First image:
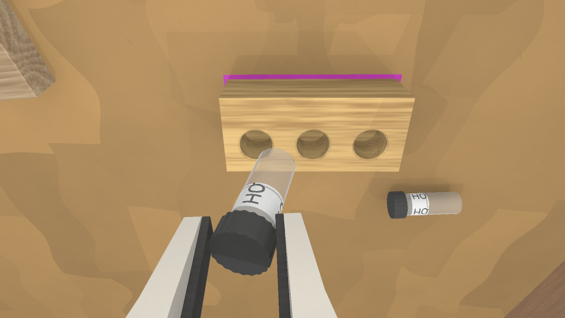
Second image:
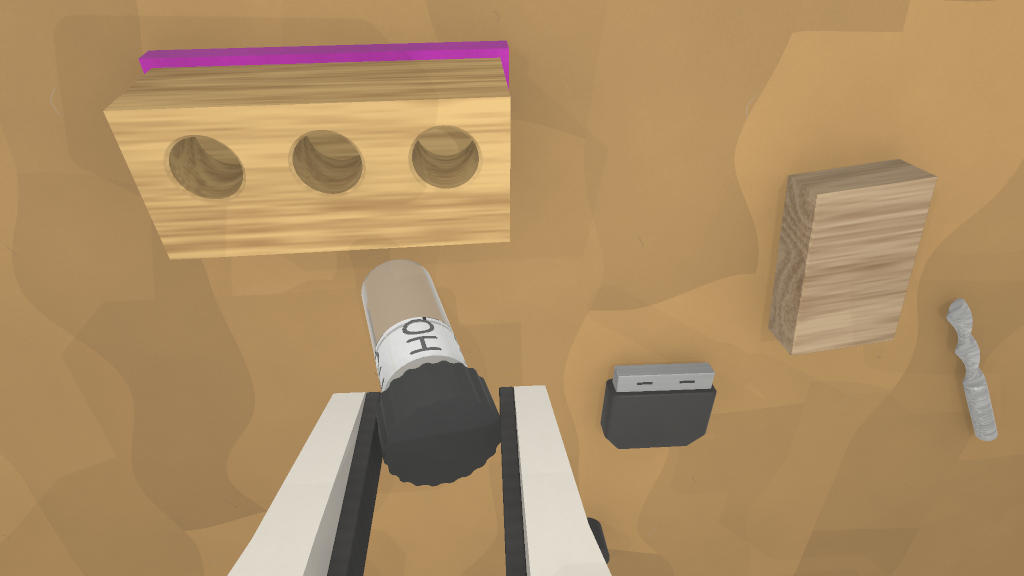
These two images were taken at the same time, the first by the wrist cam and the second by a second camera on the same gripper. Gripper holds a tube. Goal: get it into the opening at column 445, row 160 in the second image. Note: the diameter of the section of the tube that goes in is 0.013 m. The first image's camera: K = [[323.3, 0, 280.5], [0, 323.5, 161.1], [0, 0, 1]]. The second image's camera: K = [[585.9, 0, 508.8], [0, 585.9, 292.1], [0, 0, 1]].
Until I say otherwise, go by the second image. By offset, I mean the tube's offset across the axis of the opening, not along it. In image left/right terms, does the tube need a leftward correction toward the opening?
No

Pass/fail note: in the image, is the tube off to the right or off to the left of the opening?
Off to the left

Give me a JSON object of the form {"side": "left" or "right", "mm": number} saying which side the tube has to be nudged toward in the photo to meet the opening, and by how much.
{"side": "right", "mm": 8.7}

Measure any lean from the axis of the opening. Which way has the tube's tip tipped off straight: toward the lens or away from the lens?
Away from the lens, by 6°.

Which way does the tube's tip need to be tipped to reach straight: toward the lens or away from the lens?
Toward the lens, by 6°.

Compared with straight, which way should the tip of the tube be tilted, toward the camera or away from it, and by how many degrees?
Toward the camera, 6°

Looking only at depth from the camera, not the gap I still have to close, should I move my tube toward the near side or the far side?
Toward the near side.

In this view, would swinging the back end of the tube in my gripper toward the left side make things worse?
No

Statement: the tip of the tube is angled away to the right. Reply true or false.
false

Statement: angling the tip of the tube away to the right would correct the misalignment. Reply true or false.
true
